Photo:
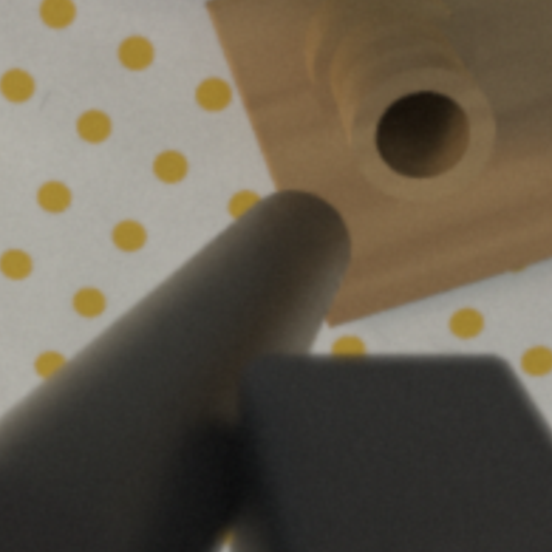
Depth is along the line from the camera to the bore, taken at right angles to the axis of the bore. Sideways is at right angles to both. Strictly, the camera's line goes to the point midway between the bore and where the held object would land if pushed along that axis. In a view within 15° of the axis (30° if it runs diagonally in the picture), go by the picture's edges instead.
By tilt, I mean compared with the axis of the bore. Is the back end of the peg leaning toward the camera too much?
Yes
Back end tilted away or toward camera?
toward
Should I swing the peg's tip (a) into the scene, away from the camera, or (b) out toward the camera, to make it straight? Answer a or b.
b
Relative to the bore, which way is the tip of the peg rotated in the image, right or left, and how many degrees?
Right, 5 degrees
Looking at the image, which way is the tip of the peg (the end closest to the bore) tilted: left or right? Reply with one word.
right
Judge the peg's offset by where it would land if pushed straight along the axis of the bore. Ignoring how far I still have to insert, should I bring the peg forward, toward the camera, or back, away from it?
I should bring it back.
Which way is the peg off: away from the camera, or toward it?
toward
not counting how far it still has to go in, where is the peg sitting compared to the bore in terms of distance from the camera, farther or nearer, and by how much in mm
nearer, 7 mm
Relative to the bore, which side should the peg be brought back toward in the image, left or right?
Right
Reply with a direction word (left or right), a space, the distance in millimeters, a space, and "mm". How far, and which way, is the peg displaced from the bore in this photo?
left 13 mm
